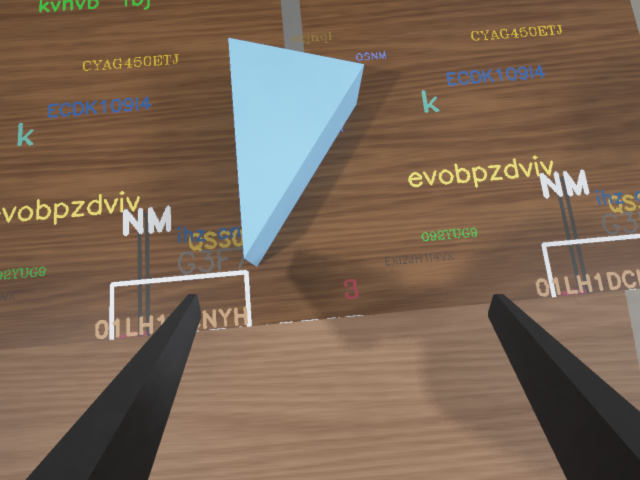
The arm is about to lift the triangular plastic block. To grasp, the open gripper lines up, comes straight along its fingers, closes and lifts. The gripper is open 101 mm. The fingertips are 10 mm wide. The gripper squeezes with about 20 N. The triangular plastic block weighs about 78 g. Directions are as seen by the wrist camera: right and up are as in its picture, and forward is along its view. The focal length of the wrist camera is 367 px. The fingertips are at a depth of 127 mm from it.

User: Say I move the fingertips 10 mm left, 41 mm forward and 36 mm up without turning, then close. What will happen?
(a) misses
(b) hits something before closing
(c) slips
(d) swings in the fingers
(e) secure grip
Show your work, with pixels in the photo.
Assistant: Open fingertips: (206, 210) and (427, 210)
Their height above the table: 9 mm
Way in: clear.
The fingers overlap it by 33 mm from their tips.
Width at the pads: 15 mm
Once gripped, the pads press on it about 20° from head-on.
Weight: about 78 g
Center of mass: (283, 132)
The pads can hold that.
Answer: e

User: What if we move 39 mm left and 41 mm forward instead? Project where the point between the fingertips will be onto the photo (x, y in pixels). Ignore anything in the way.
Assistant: (253, 288)

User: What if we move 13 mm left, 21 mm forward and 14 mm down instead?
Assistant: (308, 330)

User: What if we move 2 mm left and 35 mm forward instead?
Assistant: (335, 290)

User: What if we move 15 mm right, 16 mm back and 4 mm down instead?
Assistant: (400, 328)
